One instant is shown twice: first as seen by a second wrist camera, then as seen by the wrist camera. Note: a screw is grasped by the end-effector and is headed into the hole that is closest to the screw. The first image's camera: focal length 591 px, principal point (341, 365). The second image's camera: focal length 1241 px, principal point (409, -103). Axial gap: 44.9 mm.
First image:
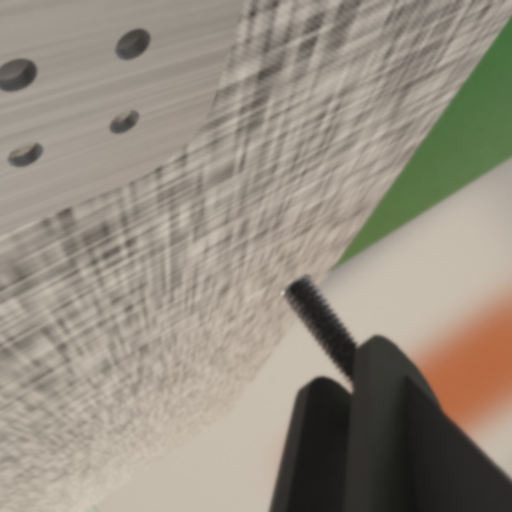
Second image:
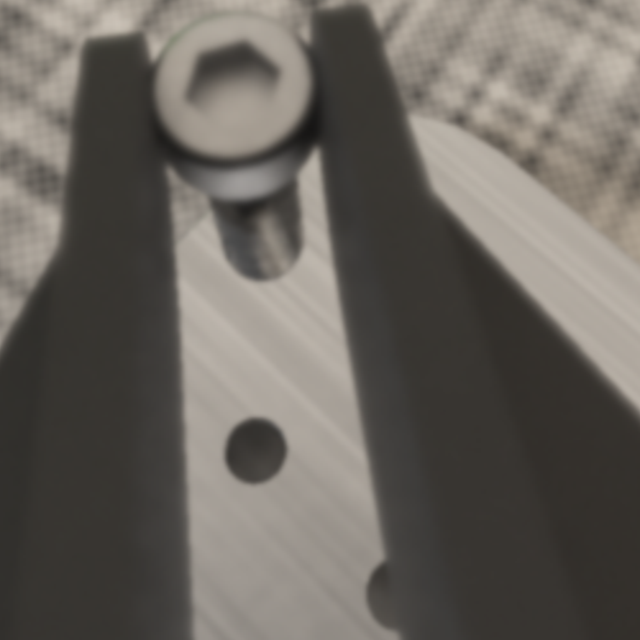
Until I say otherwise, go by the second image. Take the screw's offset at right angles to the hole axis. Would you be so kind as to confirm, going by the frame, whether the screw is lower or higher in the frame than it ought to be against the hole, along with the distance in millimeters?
Higher, 4.5 mm
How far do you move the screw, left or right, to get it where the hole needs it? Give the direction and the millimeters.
2.0 mm left
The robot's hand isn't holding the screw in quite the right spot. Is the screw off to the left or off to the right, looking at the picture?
It's off to the right.
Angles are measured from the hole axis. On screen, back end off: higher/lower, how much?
Lower, 3°
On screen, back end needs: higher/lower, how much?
Higher, 3°
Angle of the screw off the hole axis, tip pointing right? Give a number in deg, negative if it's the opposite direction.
1
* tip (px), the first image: (294, 283)
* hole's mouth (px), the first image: (133, 44)
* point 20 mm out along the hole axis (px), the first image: (205, 147)
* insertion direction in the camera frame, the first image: [-0.58, -0.82, 0.01]
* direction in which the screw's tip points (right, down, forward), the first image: [-0.59, -0.81, 0.07]
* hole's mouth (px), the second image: (255, 450)
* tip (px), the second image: (263, 242)
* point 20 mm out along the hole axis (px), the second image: (246, 397)
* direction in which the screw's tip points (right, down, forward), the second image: [-0.04, 0.54, 0.84]
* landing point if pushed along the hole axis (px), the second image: (278, 402)
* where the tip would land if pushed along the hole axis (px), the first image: (138, 64)
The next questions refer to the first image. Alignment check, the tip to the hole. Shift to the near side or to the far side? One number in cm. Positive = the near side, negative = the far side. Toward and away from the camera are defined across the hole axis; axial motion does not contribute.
0.48
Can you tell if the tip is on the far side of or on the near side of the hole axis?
far side
